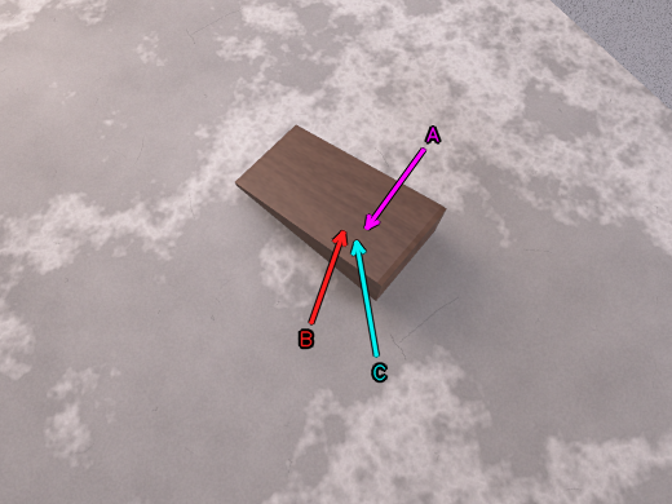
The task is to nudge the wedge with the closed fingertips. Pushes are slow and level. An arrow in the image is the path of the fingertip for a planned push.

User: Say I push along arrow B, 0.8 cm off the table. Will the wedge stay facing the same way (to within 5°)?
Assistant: Yes.
